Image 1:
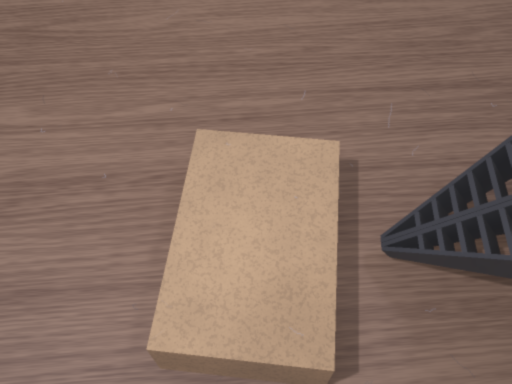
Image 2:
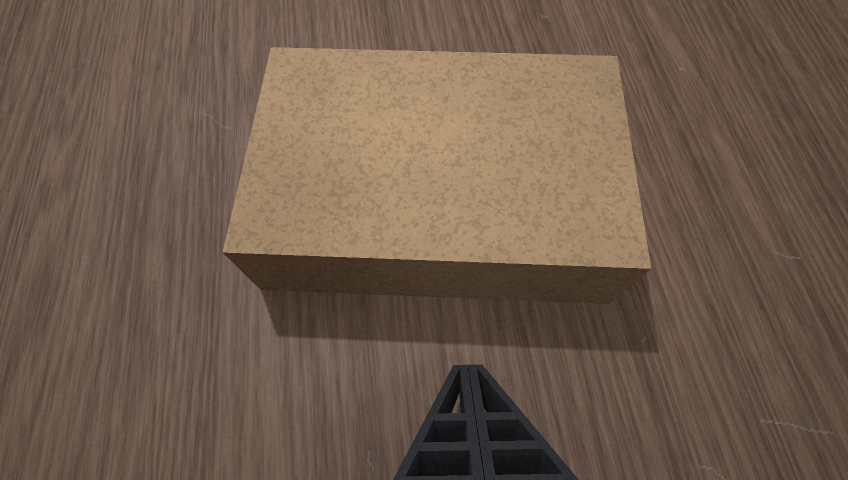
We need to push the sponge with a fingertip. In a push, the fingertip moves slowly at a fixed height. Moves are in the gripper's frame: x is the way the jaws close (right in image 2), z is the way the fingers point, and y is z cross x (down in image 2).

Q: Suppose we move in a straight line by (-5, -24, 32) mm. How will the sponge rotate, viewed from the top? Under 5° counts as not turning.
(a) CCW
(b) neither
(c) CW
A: b

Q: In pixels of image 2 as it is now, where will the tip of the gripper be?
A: (441, 236)

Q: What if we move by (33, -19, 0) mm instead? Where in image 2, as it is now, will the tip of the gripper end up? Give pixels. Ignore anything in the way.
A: (610, 315)
